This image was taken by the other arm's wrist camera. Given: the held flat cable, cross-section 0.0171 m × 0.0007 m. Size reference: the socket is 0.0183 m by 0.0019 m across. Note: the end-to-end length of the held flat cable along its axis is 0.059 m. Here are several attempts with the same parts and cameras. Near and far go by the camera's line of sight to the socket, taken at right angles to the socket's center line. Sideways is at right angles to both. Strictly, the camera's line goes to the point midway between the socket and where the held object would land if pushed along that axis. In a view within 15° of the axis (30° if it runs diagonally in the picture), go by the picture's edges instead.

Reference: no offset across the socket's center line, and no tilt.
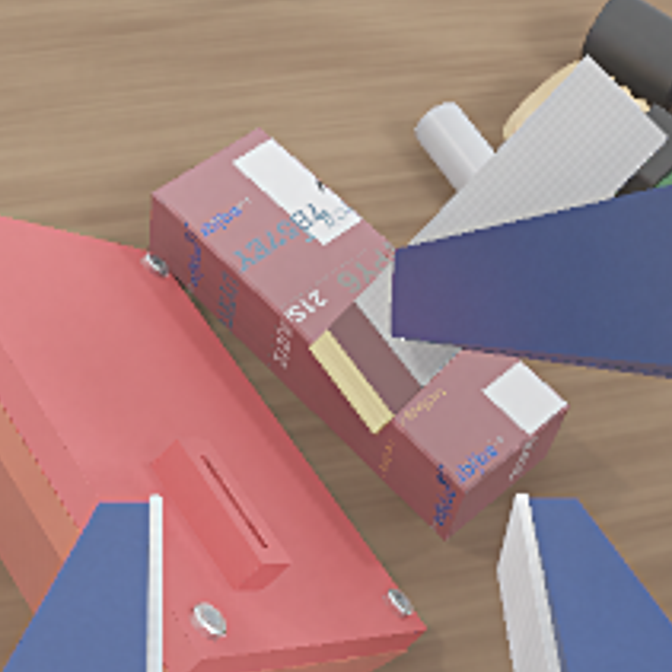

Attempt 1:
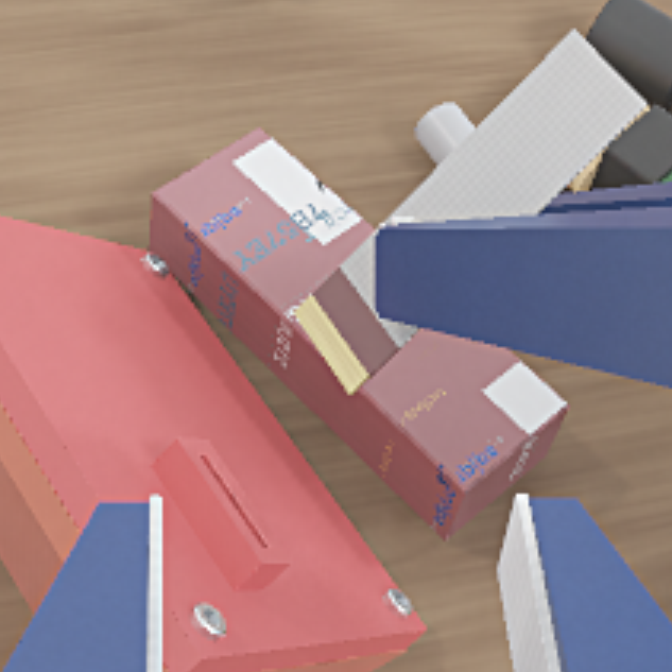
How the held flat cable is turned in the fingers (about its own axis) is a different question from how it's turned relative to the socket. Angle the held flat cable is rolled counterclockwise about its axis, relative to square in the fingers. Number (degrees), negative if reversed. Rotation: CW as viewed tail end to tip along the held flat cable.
-31
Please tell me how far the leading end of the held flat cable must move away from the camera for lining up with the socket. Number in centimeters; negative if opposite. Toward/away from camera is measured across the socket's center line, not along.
-0.27
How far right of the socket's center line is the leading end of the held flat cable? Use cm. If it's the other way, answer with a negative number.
-0.59
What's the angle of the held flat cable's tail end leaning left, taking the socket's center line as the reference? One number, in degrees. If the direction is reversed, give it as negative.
-1
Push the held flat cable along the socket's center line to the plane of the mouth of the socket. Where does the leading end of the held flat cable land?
[211, 467]
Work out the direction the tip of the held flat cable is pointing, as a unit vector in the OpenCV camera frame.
[-0.66, 0.68, 0.33]

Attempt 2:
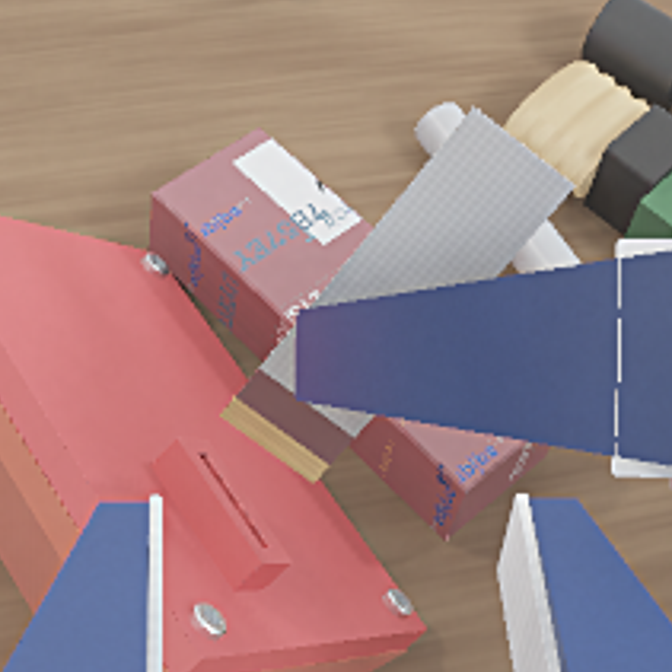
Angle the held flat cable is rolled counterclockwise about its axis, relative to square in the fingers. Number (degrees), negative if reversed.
31
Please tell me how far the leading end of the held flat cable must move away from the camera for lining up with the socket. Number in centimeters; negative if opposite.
0.42
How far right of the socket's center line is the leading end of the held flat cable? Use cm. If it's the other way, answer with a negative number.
-0.18
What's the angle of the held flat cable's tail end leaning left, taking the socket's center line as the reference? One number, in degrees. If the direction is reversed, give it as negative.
3
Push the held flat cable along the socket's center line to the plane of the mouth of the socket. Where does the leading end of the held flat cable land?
[217, 499]
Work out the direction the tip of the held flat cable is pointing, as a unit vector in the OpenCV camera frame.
[-0.55, 0.70, 0.47]

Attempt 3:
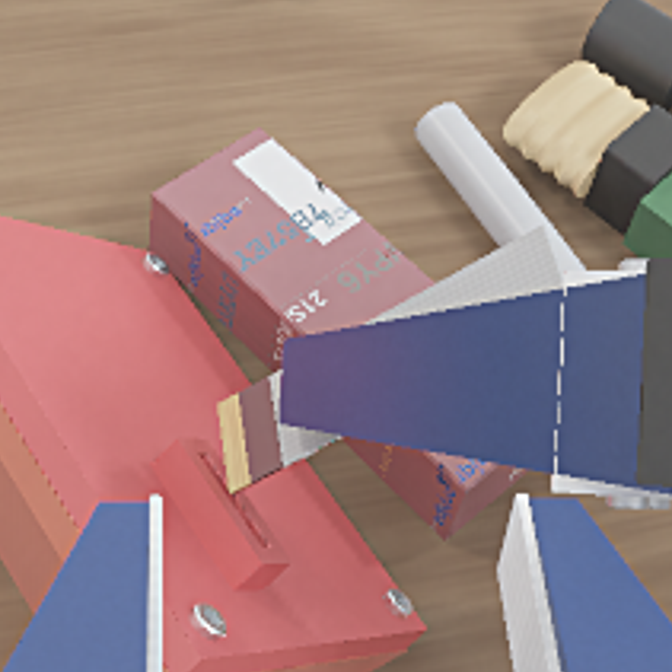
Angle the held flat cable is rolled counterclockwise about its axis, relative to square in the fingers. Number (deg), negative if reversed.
-23
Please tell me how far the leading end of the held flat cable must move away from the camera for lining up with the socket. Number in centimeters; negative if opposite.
-0.54
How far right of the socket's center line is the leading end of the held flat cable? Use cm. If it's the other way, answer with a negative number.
-0.65
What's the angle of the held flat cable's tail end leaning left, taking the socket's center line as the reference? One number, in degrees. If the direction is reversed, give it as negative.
-16
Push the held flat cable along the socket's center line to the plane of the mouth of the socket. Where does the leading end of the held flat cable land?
[214, 459]
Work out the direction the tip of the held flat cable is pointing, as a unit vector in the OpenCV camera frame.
[-0.78, 0.45, 0.43]

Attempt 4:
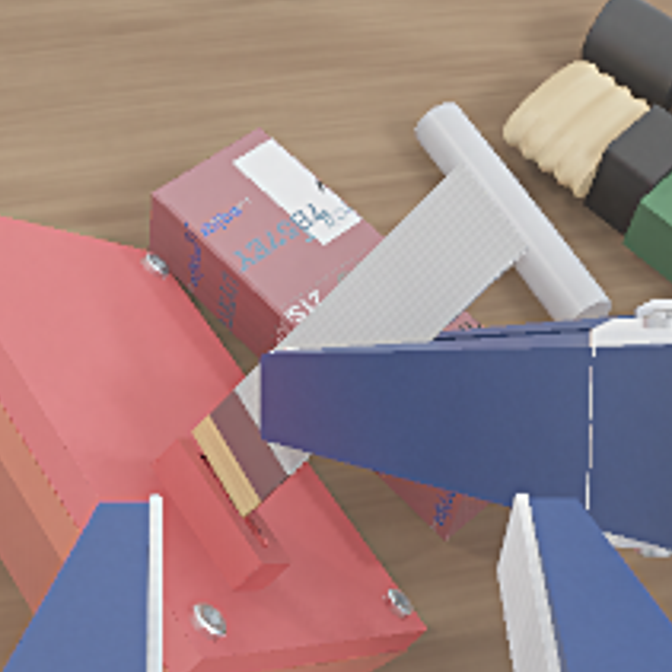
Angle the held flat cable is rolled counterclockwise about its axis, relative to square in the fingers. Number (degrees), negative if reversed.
-20
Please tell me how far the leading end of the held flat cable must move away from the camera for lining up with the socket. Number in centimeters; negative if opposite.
-0.08
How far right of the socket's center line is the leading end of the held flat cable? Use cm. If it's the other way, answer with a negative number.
-0.45
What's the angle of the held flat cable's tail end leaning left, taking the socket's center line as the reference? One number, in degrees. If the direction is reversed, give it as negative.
-1
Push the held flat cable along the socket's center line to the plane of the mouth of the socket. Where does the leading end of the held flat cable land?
[214, 477]
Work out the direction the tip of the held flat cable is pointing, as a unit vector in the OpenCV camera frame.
[-0.64, 0.66, 0.38]

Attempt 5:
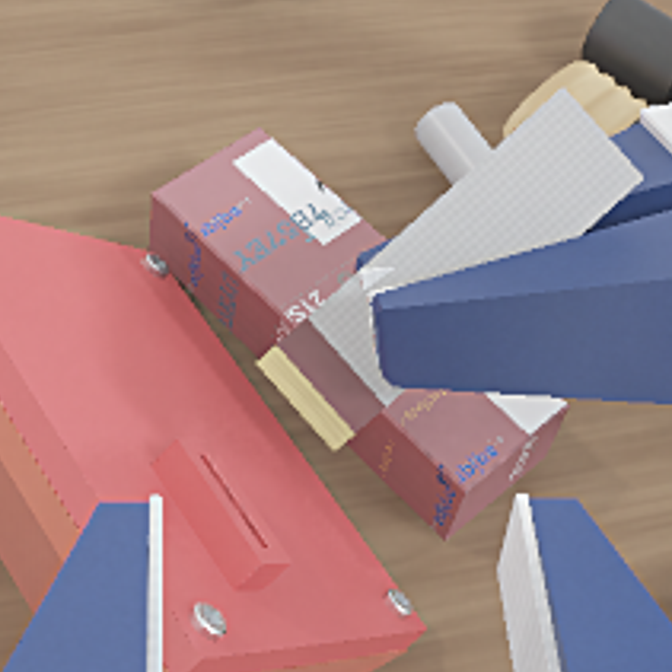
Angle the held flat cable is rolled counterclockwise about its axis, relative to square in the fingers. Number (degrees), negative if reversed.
-27
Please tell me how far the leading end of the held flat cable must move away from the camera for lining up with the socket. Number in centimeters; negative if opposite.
0.36
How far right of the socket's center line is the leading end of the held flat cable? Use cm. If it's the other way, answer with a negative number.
-0.32
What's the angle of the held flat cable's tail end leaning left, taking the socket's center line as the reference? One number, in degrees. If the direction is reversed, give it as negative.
-4
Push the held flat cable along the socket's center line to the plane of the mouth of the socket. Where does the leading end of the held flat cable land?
[212, 491]
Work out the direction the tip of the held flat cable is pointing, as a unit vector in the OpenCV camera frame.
[-0.72, 0.65, 0.23]

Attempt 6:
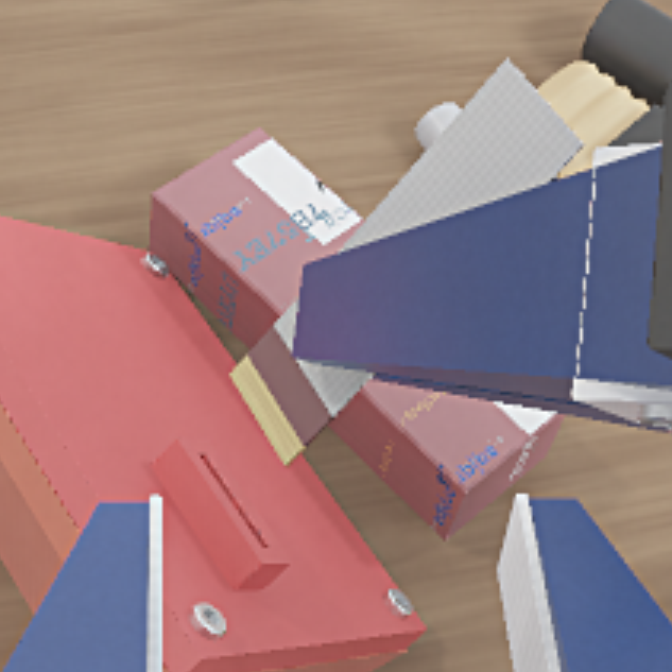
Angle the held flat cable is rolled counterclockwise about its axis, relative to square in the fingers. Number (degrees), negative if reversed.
0
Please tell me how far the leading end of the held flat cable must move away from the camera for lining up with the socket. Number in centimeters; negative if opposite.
1.53
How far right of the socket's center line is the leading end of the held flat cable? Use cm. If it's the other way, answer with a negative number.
-0.56
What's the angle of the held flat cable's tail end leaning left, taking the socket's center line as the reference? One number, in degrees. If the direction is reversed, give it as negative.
2
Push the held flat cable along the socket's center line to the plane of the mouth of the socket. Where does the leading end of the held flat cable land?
[175, 505]
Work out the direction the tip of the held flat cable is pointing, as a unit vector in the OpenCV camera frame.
[-0.58, 0.69, 0.43]

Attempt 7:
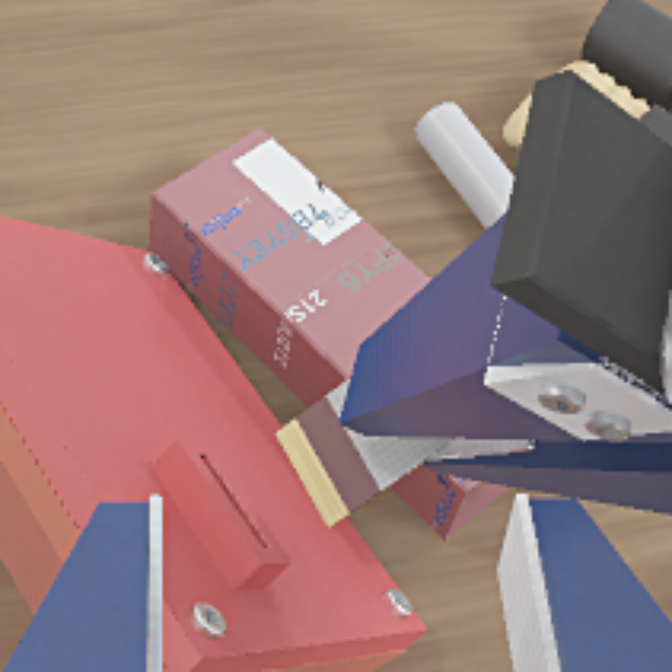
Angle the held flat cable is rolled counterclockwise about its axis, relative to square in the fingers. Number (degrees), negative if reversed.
29
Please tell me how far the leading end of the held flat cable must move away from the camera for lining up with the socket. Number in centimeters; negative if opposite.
-0.23
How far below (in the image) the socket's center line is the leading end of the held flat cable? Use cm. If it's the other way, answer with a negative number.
0.52
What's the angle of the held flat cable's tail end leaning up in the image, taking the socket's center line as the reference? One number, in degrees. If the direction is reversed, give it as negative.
-8
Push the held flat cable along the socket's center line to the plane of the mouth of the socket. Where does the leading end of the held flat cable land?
[262, 519]
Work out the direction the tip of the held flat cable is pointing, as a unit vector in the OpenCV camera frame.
[-0.73, 0.58, 0.35]
